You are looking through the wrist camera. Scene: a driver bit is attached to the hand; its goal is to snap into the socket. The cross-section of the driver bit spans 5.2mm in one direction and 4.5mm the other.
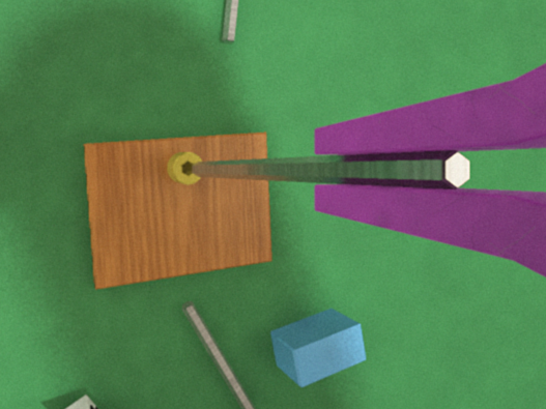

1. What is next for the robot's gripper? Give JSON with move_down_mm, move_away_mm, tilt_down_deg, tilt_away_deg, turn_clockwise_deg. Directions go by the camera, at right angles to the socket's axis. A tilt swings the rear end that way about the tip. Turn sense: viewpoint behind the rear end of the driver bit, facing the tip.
{"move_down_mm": 0.1, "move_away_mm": 0.0, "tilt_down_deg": 3, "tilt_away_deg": 0, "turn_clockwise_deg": -5}
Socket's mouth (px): (189, 168)
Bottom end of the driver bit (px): (197, 169)
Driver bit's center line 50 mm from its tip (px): (289, 169)
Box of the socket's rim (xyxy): [182, 161, 195, 175]
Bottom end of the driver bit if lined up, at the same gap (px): (197, 169)
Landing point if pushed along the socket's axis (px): (189, 168)
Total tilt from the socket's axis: 3°
